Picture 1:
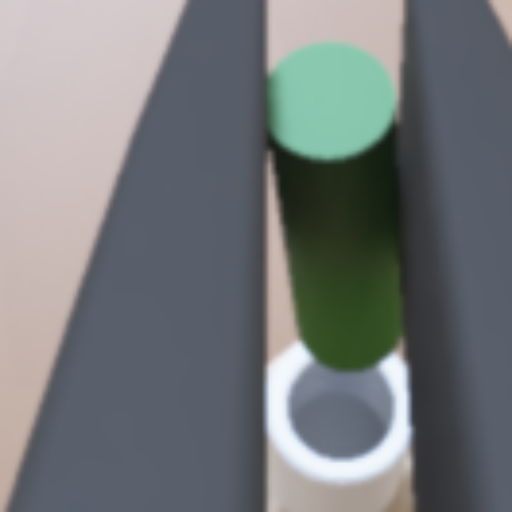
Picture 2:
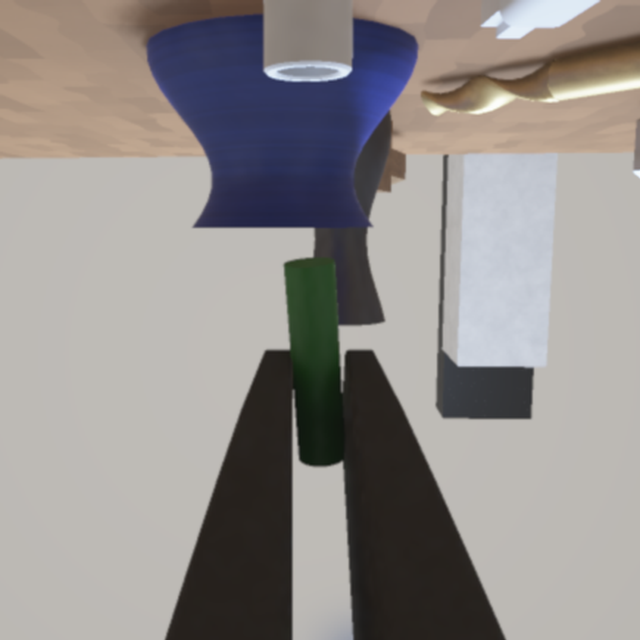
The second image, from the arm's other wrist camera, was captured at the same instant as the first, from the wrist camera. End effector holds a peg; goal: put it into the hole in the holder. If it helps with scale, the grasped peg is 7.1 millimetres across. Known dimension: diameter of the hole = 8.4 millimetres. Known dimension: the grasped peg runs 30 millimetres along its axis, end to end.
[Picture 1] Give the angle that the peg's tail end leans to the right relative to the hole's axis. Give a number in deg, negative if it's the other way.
-4

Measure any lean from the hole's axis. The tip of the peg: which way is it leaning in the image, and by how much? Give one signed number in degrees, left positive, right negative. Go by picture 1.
-4°

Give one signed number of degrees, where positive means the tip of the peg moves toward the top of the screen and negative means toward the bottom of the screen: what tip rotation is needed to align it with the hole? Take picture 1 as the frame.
8

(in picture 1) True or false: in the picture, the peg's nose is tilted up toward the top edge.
False
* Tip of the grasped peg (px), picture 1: x=350, y=321
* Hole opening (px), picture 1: x=341, y=406
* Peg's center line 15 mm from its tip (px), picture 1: x=340, y=220
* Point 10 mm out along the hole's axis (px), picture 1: x=345, y=374
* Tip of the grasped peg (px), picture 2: x=309, y=262
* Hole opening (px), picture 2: x=307, y=73
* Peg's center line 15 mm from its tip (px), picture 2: x=316, y=364
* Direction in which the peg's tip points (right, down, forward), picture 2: [-0.08, -0.95, -0.30]
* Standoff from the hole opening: 25.0 mm
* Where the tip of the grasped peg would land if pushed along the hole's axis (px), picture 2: x=309, y=73
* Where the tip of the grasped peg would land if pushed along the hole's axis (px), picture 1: x=339, y=408

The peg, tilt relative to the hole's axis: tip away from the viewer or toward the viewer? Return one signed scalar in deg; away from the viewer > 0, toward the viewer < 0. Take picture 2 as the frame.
-8

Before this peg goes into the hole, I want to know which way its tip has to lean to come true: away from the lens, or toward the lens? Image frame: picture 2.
Away from the lens

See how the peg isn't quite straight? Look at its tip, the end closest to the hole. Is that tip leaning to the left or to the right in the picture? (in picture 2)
Left

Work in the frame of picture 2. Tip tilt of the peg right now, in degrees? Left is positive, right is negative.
+4°
